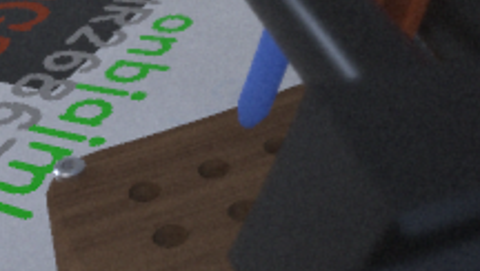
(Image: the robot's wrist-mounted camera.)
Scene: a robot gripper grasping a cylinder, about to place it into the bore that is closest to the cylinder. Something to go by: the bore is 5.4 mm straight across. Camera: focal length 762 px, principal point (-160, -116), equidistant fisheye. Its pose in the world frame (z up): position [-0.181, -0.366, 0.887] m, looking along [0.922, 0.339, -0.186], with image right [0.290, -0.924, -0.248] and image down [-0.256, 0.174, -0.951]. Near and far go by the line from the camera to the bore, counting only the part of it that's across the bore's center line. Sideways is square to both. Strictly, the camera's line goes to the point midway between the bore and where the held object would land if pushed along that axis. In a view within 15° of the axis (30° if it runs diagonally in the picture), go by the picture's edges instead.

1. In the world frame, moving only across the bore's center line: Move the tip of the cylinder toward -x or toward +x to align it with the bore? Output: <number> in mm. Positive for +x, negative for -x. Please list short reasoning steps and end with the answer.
Move to the right ≈ -0.4 mm, along [-0.16, -0.99, 0.00]
Move away from the viewer ≈ 0.7 mm, along [0.99, -0.16, 0.00]
x: -0.4 × -0.16 + 0.7 × 0.99 = 0.8 mm
Answer: 0.8

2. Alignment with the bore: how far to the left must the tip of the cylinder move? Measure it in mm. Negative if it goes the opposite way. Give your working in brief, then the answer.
Bottom at (247, 122), bore at (245, 210)
Gap along the axis ≈ 16.5 mm
Pushed straight in, it lands at (247, 213)
Its miss has a component of 2.5 px to the right
Scale that way ≈ 6.51 px/mm
Offset = 2.5 / 6.51 = 0.4 mm
Answer: 0.4

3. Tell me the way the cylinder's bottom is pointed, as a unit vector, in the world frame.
[0.18, 0.30, -0.94]

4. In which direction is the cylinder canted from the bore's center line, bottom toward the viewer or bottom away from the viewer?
Away

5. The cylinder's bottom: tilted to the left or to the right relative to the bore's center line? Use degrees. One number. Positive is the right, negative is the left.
-19
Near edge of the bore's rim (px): (244, 221)
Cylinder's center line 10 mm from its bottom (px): (269, 66)
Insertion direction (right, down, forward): [0.25, 0.95, 0.19]
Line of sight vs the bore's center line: 50°
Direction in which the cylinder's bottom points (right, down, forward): [0.01, 0.90, 0.44]
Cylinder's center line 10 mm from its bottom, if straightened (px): (244, 59)
